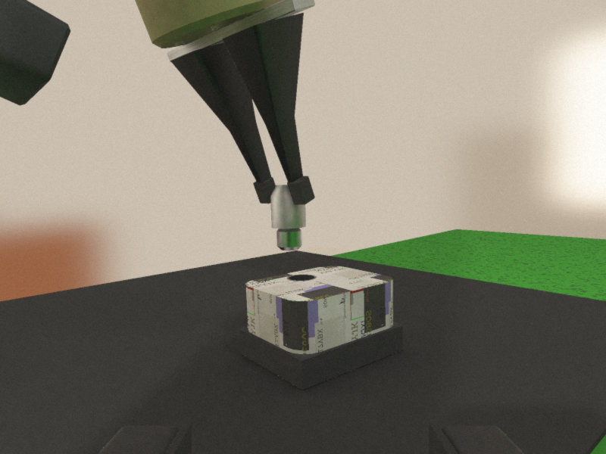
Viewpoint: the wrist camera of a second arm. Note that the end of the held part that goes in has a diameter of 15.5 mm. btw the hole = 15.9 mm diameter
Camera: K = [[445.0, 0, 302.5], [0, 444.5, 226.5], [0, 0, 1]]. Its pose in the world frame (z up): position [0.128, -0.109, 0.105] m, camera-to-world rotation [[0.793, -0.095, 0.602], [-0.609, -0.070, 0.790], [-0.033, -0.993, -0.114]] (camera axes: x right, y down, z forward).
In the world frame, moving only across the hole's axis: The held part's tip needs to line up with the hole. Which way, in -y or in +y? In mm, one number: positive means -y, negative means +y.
11
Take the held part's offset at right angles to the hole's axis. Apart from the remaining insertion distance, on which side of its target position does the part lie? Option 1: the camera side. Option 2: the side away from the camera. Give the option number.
2
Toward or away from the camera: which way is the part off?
Away from the camera
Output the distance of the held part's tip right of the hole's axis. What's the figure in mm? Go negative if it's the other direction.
-7
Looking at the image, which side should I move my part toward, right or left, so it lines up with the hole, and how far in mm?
Right, 7 mm
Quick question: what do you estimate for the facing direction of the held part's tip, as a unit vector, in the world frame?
[0.00, 0.00, -1.00]
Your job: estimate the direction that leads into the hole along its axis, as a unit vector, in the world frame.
[0.00, 0.00, -1.00]
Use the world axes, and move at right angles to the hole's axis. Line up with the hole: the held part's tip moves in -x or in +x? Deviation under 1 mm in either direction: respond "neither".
neither
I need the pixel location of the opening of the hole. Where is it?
x=301, y=277
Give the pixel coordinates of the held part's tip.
x=289, y=249
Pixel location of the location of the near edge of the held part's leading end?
x=289, y=250
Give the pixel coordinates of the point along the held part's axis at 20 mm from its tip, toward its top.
x=288, y=217
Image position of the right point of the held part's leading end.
x=298, y=248
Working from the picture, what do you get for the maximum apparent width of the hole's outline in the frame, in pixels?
26
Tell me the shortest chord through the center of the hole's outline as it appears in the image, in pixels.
6
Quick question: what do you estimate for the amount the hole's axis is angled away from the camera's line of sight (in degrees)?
77
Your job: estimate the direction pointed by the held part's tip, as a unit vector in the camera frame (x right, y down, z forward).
[0.03, 0.99, 0.11]
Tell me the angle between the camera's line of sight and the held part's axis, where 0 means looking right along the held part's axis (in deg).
81
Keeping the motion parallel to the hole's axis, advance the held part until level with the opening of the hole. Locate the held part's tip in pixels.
x=290, y=274
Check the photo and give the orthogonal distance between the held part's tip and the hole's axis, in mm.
11
